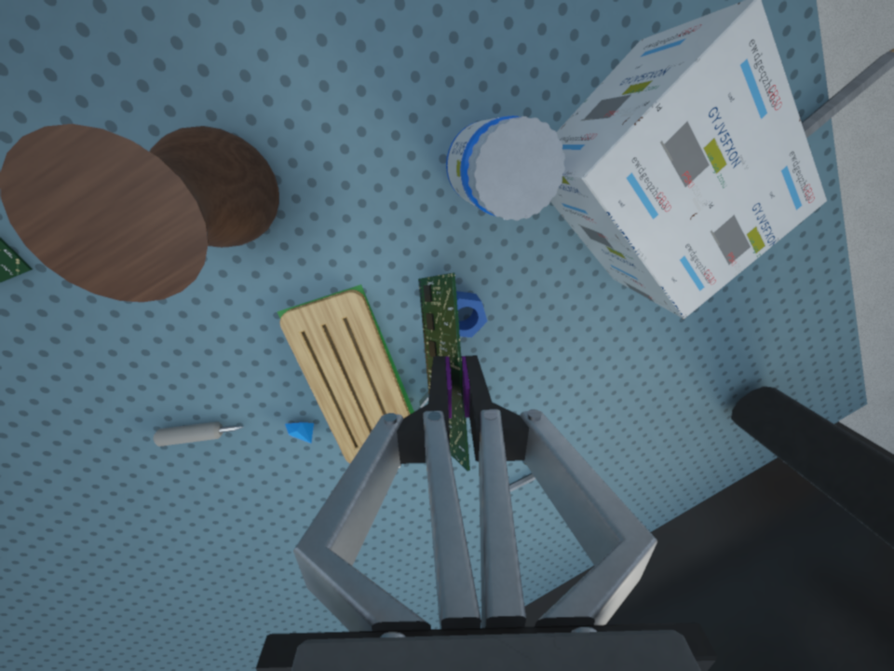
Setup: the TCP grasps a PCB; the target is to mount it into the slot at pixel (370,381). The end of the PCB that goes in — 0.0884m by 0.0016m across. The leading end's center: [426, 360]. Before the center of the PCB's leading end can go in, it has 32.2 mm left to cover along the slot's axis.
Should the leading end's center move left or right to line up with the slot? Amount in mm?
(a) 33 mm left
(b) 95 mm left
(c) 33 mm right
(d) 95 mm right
a
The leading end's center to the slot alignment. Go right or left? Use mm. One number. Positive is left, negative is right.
33
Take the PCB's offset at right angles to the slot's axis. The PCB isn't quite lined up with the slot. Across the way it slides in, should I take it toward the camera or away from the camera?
away
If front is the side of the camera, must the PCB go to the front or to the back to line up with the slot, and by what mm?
To the back, 27 mm.
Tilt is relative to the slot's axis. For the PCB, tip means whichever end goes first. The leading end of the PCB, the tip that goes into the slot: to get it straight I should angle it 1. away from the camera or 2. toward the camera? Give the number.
2
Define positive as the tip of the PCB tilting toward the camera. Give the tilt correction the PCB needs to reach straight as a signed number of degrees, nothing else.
13
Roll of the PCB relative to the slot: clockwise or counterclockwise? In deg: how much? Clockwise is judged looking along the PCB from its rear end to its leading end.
15° clockwise
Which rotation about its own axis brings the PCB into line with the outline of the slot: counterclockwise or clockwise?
Counterclockwise
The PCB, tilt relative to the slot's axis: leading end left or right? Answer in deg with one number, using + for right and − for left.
-16
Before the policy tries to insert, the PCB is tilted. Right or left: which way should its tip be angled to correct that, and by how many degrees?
Right, 16 degrees
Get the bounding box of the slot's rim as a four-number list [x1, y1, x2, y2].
[343, 319, 394, 435]
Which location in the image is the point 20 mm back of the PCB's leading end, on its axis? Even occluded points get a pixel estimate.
[441, 366]
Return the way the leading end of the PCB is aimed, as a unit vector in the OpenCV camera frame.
[-0.38, -0.09, 0.92]
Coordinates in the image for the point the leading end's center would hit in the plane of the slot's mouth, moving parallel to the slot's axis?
[422, 340]
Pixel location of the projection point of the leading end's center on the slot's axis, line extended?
[366, 406]
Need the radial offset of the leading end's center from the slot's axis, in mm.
43
